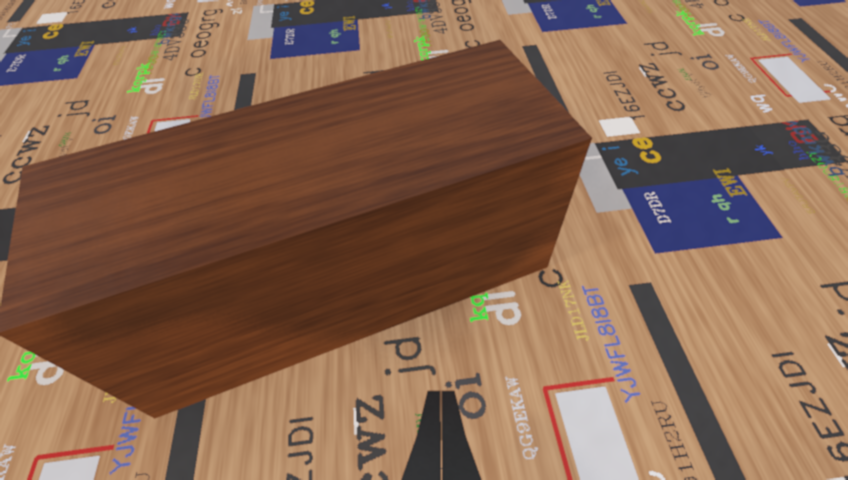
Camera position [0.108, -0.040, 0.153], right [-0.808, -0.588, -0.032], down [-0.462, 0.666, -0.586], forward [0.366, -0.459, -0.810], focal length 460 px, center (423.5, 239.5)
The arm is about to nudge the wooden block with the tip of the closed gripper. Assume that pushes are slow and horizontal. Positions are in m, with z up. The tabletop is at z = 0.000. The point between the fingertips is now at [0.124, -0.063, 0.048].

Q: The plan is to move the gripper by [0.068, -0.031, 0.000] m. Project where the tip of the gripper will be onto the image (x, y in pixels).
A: [316, 195]

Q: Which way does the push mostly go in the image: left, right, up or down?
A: up

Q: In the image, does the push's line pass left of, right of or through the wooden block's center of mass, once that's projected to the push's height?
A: Through it

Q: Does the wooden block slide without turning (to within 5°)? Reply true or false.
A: true
